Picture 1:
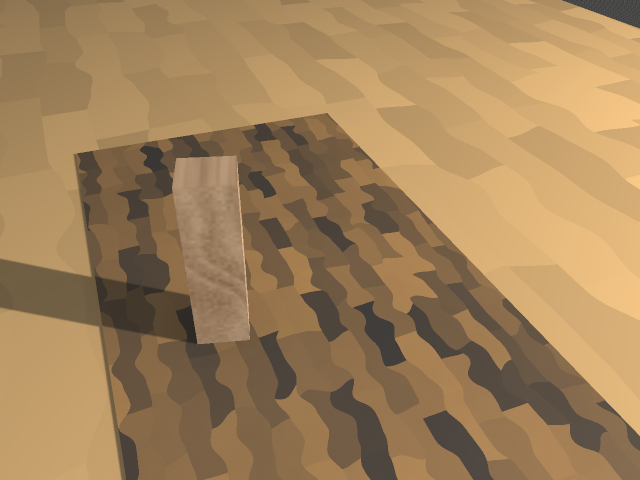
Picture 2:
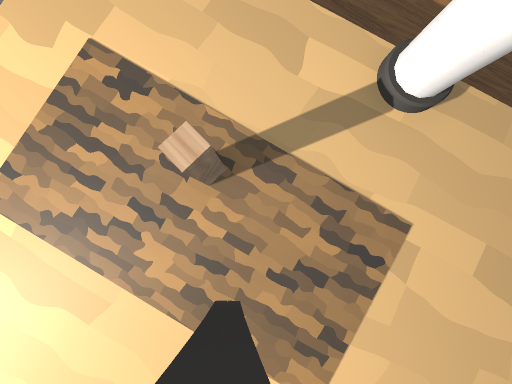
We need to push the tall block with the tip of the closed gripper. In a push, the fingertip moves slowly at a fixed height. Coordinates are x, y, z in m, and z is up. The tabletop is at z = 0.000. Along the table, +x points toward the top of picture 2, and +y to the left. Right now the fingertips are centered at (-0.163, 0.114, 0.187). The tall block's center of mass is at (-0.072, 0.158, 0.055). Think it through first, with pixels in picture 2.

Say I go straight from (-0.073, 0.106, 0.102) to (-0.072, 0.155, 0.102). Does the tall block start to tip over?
Center of mass: (200, 160)
Path: (249, 150) to (191, 149)
The push is 0.102 m up, and the edge of the base is 0.020 m past the center of mass.
Tipping takes table friction over about 0.2, and most tables have more.
Answer: Yes
